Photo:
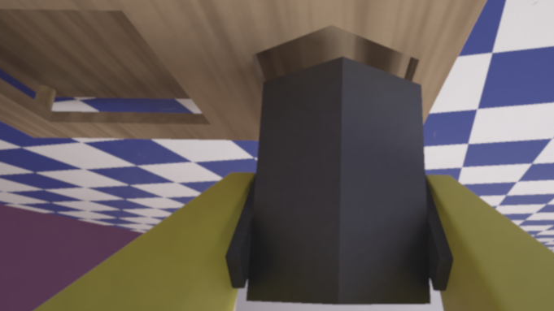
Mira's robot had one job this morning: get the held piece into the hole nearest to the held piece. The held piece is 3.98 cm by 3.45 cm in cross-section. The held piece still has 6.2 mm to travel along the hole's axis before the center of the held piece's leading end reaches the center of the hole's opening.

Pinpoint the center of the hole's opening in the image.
(333, 84)
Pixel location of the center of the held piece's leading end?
(342, 104)
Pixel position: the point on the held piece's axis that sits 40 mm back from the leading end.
(339, 273)
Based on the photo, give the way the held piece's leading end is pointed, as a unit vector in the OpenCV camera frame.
[0.02, -0.97, 0.26]
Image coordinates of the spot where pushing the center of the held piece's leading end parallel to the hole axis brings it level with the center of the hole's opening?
(342, 82)
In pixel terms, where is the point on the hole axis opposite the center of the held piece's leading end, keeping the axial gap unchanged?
(332, 107)
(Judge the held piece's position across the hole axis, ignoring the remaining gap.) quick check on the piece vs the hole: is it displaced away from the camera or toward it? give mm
toward the camera, 1.3 mm
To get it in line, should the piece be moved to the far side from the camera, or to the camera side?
To the far side from the camera, 1.3 mm.
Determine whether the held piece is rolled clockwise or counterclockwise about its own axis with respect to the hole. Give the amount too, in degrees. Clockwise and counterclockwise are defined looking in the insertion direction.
0 degrees
